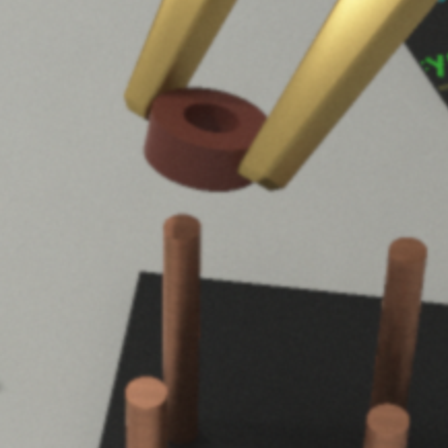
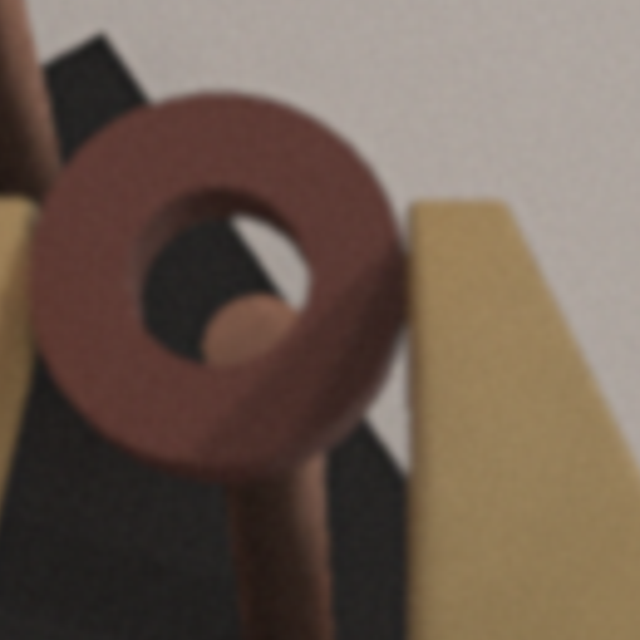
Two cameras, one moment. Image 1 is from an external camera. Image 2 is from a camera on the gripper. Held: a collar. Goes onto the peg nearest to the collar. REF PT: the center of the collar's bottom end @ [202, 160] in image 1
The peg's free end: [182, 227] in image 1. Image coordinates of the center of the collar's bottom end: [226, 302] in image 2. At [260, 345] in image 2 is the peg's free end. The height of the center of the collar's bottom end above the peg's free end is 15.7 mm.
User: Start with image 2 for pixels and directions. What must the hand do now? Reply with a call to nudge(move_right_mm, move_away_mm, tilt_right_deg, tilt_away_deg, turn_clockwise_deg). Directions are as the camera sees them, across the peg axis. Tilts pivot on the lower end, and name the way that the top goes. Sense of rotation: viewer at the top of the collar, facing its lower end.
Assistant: nudge(1.9, 3.9, 2, 15, 0)
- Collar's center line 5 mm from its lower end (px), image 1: [207, 138]
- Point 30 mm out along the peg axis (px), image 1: [183, 111]
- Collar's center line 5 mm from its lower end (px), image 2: [221, 288]
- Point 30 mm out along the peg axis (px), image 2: [240, 140]
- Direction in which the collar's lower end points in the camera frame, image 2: [0.01, 0.19, 0.98]
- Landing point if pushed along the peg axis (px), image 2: [237, 400]
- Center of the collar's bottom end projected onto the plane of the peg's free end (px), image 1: [201, 219]
